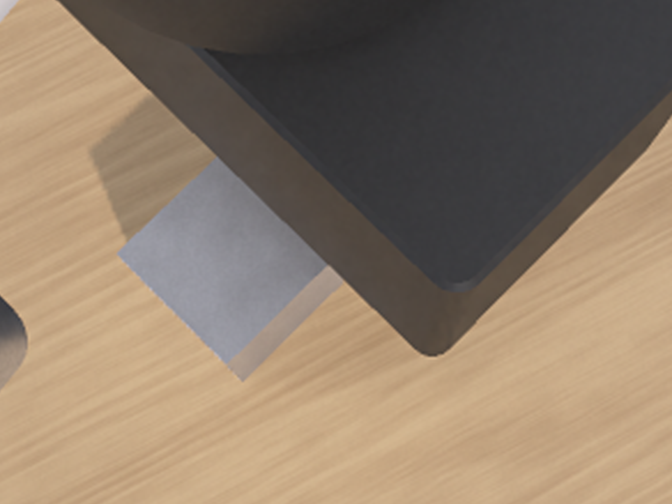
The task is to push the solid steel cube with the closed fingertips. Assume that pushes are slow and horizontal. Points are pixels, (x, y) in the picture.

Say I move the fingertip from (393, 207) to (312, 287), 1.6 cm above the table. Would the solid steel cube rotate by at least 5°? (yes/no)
yes
